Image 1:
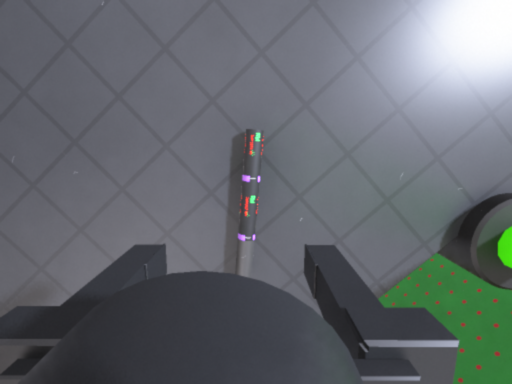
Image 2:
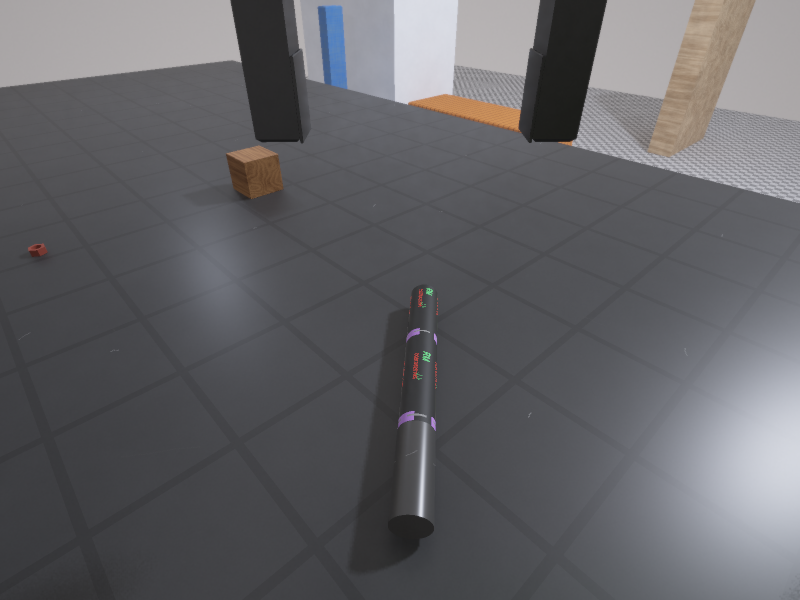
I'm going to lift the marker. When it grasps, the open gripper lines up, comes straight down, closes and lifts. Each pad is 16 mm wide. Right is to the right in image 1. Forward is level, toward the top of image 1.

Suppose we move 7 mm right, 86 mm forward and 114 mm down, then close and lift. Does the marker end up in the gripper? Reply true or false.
false

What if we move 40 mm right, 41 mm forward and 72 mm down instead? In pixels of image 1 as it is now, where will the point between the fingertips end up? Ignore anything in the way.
(295, 167)

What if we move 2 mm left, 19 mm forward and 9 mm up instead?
(229, 228)

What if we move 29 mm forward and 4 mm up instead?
(234, 204)

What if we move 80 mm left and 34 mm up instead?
(21, 294)

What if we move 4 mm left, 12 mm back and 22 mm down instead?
(231, 262)

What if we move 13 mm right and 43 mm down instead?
(259, 232)

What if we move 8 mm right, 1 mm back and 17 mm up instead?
(250, 275)

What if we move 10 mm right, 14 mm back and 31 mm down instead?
(254, 259)
